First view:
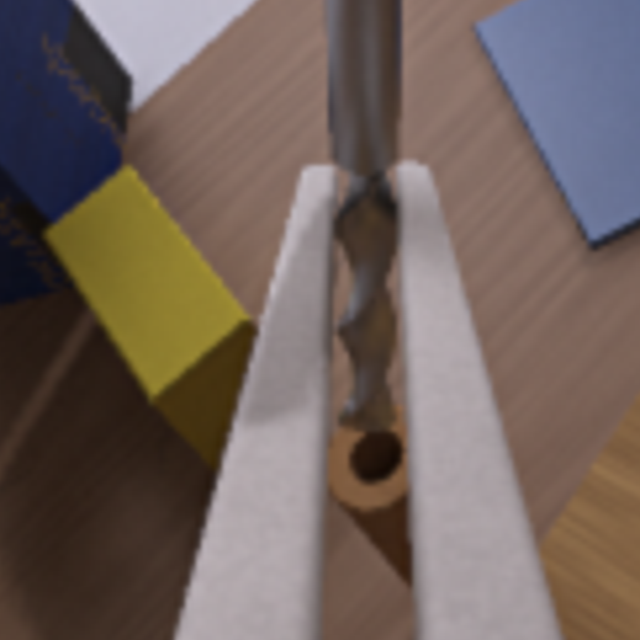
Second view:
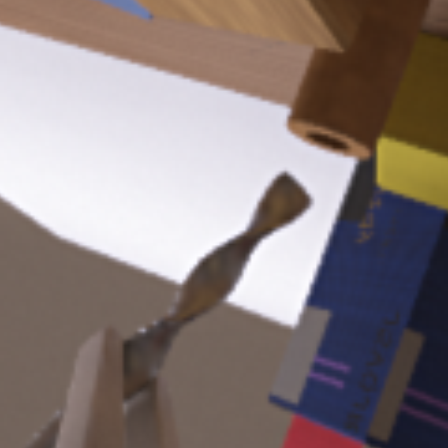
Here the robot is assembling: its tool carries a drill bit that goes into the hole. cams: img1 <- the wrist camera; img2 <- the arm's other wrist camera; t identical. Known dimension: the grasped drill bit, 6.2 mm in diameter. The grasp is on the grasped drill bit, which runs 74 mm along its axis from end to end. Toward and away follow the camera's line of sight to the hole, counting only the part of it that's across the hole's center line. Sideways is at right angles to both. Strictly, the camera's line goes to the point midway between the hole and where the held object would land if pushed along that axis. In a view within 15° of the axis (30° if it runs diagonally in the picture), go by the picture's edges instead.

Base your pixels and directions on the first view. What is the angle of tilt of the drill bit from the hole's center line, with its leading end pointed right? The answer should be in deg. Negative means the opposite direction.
-20
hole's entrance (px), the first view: (376, 455)
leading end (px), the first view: (366, 420)
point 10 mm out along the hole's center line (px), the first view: (340, 409)
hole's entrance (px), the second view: (328, 141)
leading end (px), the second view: (298, 186)
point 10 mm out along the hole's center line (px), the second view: (302, 208)
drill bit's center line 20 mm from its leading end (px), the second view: (199, 294)
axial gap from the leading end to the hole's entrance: 7.5 mm
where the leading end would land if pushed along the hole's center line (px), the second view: (317, 135)
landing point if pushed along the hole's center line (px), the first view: (392, 454)
